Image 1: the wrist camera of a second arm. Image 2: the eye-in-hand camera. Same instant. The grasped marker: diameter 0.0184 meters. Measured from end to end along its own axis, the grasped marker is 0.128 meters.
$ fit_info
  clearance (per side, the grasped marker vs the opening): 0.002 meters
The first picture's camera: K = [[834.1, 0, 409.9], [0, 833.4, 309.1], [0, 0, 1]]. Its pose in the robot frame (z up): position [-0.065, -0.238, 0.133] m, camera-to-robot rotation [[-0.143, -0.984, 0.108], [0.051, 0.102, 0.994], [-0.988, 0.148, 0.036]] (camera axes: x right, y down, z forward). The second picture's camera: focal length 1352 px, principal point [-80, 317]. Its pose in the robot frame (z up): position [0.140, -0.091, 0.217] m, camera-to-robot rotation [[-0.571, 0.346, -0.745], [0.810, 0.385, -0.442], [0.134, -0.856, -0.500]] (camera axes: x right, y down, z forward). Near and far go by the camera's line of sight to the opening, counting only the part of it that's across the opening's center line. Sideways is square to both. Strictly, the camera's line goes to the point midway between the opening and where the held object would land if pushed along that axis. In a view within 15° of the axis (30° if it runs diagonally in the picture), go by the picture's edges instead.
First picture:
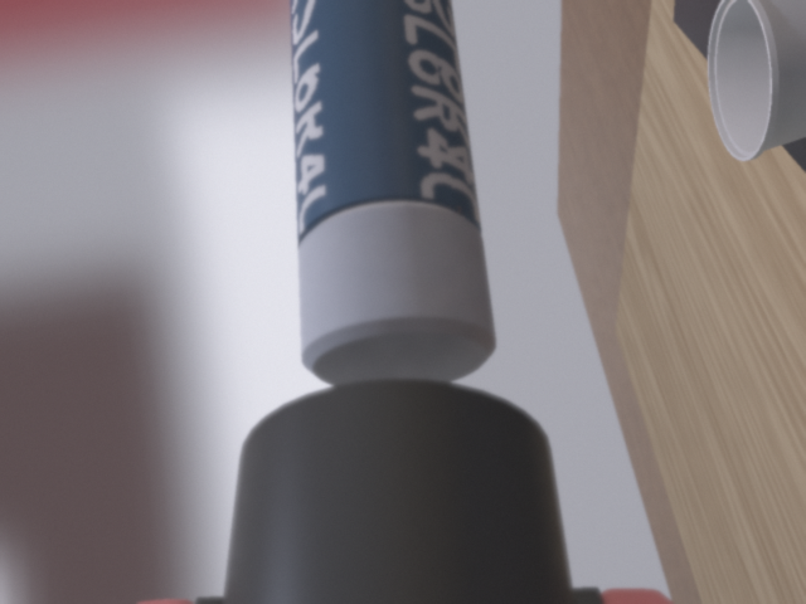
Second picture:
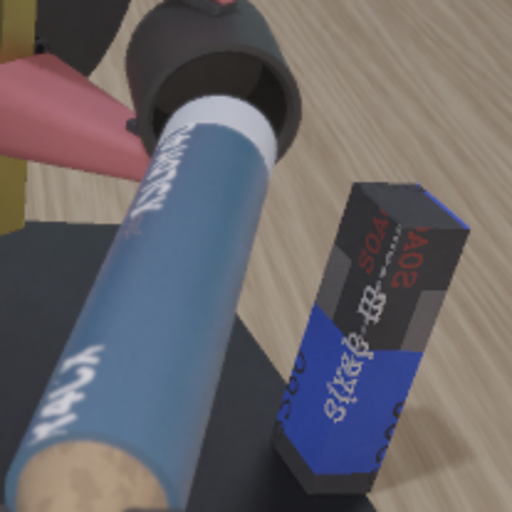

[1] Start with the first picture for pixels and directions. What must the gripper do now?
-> Swing the grasped marker's back end 3° right and 17° away from the camera, pivoting on its leading end. Move the grasped marker 1.7 mm away from the camera. Then slide it straight in.

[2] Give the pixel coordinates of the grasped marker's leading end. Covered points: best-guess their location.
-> [400, 364]

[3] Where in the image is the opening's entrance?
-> [396, 467]

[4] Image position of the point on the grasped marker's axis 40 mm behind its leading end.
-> [372, 30]

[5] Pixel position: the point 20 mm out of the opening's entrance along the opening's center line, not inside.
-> [393, 294]

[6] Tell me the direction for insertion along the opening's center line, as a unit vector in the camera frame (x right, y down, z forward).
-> [0.03, 0.77, -0.64]

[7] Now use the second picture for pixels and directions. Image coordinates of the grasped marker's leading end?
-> [218, 147]

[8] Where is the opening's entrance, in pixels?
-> [220, 118]

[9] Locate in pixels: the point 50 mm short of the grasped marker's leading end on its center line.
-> [168, 288]

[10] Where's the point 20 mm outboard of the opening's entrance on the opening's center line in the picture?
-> [239, 173]

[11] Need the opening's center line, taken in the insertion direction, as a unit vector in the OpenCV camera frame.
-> [0.03, -0.56, 0.83]

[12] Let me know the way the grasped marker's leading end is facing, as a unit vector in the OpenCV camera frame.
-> [0.31, -0.48, 0.82]

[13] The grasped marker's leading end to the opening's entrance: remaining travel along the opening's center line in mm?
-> 9.9 mm

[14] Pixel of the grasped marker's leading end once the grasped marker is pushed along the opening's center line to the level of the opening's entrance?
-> [209, 121]

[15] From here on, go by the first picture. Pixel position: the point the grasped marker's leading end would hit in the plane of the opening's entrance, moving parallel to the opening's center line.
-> [402, 457]

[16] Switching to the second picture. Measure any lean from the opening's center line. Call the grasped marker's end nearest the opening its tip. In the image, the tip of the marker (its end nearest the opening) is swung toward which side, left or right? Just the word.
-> right

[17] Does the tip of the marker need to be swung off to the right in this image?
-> No.
